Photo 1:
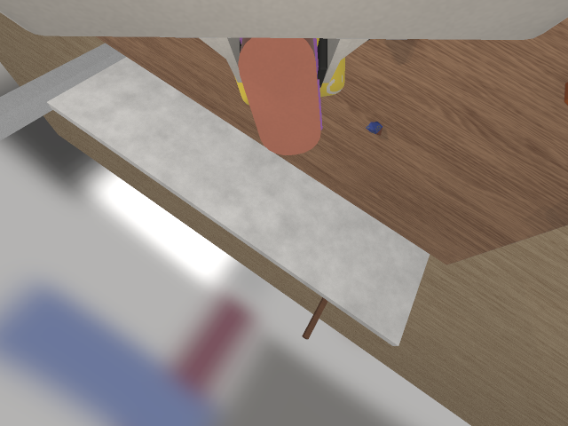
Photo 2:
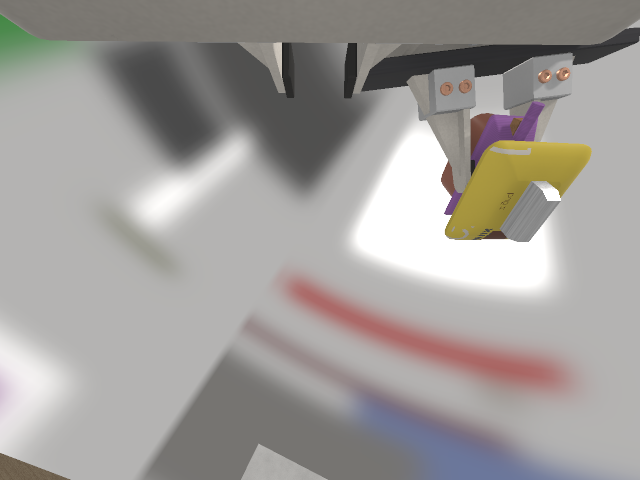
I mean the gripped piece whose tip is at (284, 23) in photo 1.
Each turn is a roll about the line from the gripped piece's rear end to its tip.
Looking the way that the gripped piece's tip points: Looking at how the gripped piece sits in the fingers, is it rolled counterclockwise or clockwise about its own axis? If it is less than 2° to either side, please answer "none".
Counterclockwise

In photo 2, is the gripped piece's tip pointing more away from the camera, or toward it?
Toward
